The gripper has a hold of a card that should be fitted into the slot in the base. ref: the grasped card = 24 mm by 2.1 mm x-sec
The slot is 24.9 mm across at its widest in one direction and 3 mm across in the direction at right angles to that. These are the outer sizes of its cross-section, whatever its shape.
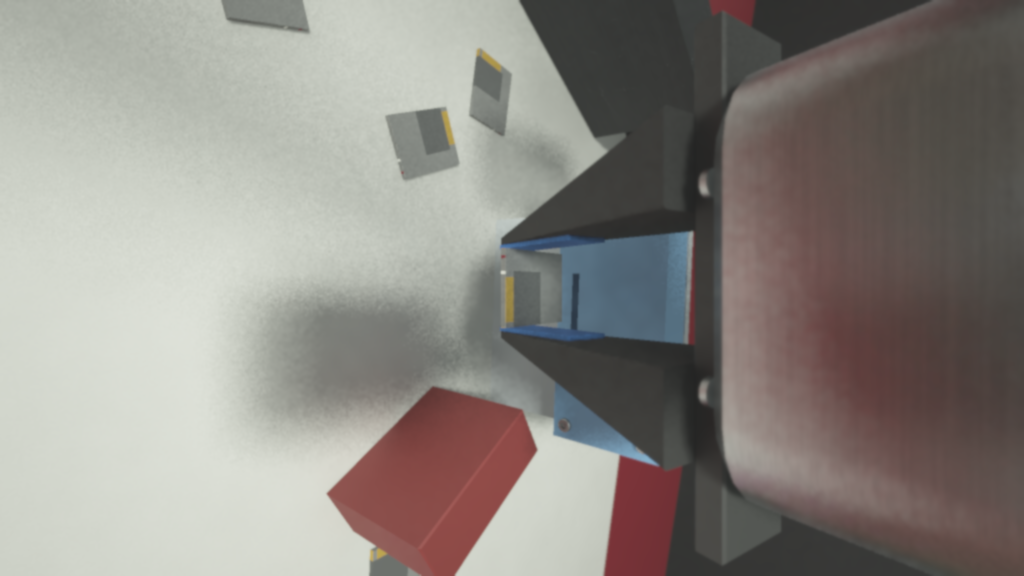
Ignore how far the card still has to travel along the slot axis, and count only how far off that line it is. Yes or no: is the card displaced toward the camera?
Yes
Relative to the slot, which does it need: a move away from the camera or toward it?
away
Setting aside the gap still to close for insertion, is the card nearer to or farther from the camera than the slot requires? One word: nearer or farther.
nearer
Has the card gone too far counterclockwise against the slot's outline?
Yes
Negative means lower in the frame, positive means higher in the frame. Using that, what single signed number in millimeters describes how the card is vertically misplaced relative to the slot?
+7 mm
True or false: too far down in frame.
False
